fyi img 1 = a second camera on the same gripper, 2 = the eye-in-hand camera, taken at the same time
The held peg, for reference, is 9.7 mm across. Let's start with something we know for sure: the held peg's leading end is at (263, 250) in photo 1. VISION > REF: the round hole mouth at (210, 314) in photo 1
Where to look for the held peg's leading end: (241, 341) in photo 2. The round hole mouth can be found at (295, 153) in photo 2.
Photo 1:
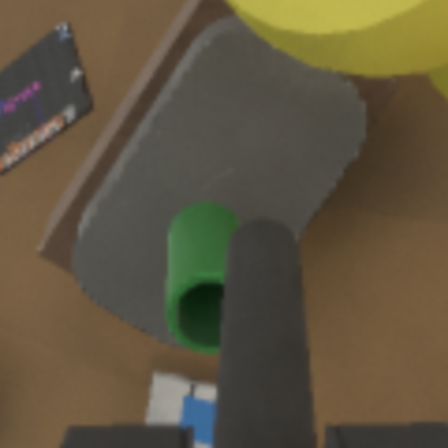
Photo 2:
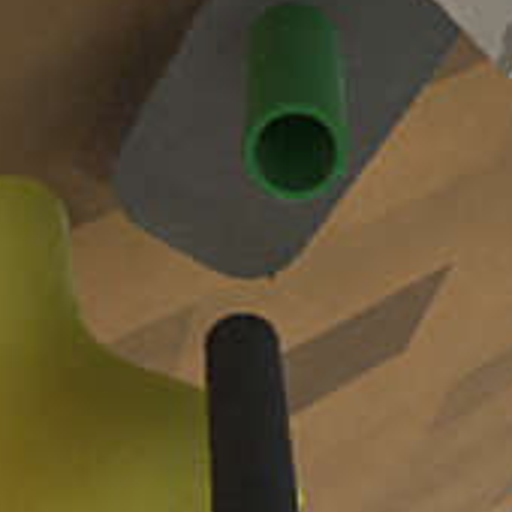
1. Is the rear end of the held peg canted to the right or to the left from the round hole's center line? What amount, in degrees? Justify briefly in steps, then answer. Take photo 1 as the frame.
Tip at (263, 250)
30 mm back along its center line: (263, 355)
If it were straight, that would be at (282, 353)
The difference has a component of 18.3 px to the left
At about 9.3 px/mm, that's 18.3 / 9.3 = 2.0 mm
Its rear end leans asin(2.0 / 30) = 4° that way, so its tip points to the right
Answer: 4 degrees left
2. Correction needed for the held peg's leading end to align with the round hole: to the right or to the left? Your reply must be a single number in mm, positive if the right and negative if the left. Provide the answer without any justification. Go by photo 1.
-8.4
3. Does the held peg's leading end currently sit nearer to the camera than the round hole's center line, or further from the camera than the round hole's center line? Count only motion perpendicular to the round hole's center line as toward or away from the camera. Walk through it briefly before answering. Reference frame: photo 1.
Photo 1: tip at (263, 250), round hole at (210, 314)
Photo 2: tip at (241, 341), round hole at (295, 153)
Let g be the gap along the axis, d the offset away from photo 1's camera, and s the offset to the right in photo 1
s ≈ 8.4 mm
In photo 1 it looks -8.0 mm out along the axis: 0.42 g + 0.91 d - 0.05 s = -8.0
In photo 2 it looks 22.6 mm out along the axis: 0.44 g - 0.9 d + 0.06 s = 22.6
Solving: g = 17.1 mm, d = -16.2 mm
Answer: Nearer
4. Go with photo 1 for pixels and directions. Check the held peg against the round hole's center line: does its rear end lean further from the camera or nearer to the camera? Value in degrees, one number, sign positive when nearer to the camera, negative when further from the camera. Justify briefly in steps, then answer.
If it were straight, the held peg would be seen about 22° from end-on
It's seen about 22° from end-on
Its rear end leans 22 - 22 = 0°
Answer: 0
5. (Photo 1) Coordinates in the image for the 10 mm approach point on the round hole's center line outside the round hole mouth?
(212, 344)
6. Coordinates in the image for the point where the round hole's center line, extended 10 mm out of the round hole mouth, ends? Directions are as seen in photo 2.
(295, 191)
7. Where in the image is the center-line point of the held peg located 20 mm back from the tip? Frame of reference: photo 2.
(249, 436)
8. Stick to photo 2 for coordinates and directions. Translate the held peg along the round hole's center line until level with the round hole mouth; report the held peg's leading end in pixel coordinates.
(244, 271)
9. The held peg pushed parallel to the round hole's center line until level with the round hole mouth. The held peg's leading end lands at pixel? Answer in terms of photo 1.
(255, 207)
